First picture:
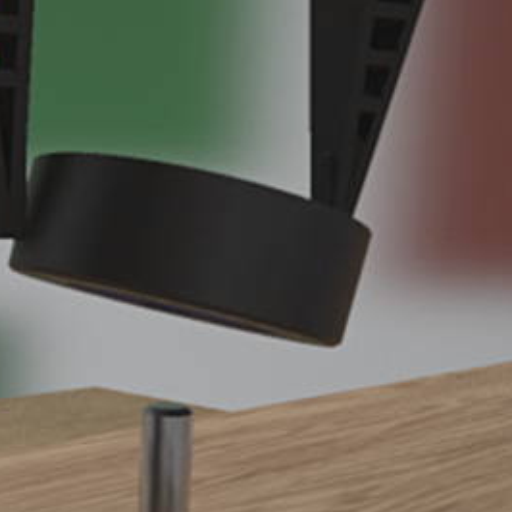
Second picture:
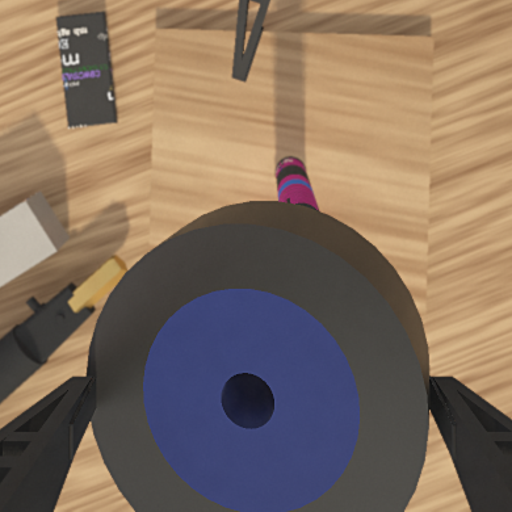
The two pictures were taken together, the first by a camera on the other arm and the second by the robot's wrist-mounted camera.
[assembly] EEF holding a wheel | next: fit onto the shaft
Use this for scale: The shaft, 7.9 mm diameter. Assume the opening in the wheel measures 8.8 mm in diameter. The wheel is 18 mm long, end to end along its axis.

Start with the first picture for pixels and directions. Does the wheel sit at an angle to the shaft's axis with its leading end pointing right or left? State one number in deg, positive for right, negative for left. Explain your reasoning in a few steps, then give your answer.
Leading end at (168, 308)
10 mm back along its center line: (183, 249)
If it were straight, that would be at (171, 247)
The difference has a component of 12.8 px right
At about 6.13 px/mm, that's 12.8 / 6.13 = 2.1 mm
Its rear end leans asin(2.1 / 10) = 12° that way, so its leading end points left
So: -12
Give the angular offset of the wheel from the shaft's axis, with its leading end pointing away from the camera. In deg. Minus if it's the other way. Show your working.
If it were straight, the wheel would be seen about 86° from end-on
It's seen about 92° from end-on
Its rear end leans 92 - 86 = 6° away from the camera, so its leading end points towards the camera
So: -6
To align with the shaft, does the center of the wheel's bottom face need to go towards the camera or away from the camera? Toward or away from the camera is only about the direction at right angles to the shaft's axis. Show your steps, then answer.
The first picture: leading end at (168, 308), shaft at (168, 405)
The second picture: leading end at (272, 353), shaft at (307, 252)
Let g be the gap along the axis, d the offset away from the first picture's camera, and s the offset to the right in the first picture
s ≈ -0.6 mm
In the first picture it looks 16.1 mm out along the axis: 0.98 g + 0.18 d = 16.1
In the second picture it looks 16.0 mm out along the axis: 0.29 g + 0.73 d - 0.62 s = 16.0
Solving: g = 13.5 mm, d = 16.1 mm
So: towards
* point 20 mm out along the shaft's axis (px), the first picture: (173, 272)
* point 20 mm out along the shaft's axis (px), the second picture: (314, 286)
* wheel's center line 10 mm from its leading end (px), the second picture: (259, 377)
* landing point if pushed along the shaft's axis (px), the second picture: (271, 324)
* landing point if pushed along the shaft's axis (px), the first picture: (165, 388)
